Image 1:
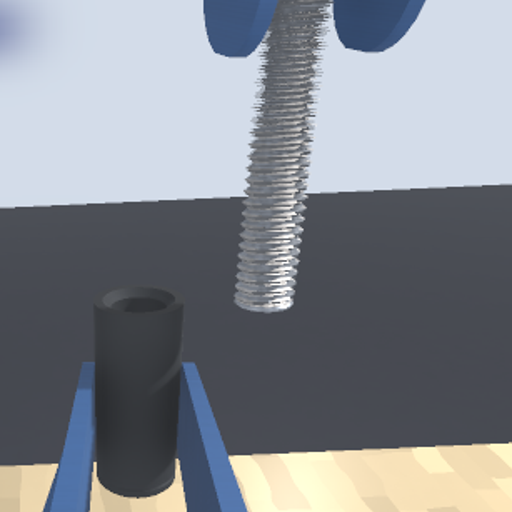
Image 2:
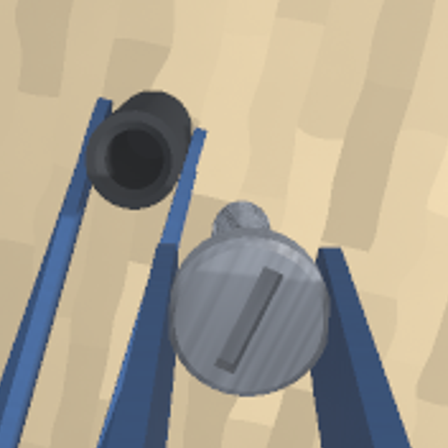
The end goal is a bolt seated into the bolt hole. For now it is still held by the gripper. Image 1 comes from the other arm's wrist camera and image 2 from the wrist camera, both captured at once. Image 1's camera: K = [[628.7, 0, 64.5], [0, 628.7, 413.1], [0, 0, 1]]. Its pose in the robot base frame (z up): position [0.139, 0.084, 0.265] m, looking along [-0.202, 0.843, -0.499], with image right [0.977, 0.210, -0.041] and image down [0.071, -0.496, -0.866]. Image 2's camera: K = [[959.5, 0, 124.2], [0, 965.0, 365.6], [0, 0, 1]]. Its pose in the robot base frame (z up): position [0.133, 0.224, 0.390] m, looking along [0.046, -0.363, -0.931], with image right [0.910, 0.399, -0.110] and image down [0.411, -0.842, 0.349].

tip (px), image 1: [263, 303]
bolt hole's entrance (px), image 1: [138, 299]
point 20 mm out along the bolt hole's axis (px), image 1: [140, 185]
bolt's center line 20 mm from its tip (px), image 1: [276, 181]
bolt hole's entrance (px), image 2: [133, 161]
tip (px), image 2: [240, 228]
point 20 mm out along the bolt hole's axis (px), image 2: [119, 181]
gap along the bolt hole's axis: 0.9 mm
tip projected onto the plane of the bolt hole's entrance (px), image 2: [240, 227]
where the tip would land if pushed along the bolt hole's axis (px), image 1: [262, 308]
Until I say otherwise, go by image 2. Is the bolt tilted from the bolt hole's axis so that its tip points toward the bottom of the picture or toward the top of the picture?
down
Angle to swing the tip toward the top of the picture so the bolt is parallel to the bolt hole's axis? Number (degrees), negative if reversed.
+2.4
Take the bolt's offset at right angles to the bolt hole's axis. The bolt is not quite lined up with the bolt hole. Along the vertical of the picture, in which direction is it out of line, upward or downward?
Downward
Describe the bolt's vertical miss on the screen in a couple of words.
Too far down
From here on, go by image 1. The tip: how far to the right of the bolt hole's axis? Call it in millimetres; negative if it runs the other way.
+21.7
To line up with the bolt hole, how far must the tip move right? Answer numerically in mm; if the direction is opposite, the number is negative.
-21.7
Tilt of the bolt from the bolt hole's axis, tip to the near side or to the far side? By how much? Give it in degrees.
near side, 2.5°
